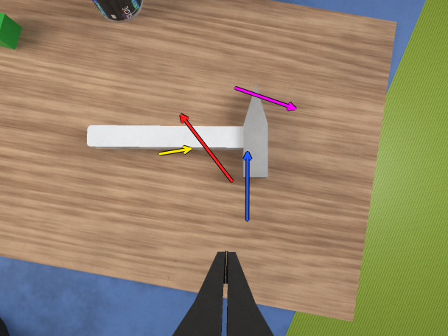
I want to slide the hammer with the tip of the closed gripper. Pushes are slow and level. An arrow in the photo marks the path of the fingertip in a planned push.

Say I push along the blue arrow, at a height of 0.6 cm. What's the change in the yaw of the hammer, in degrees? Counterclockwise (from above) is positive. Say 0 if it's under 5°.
0
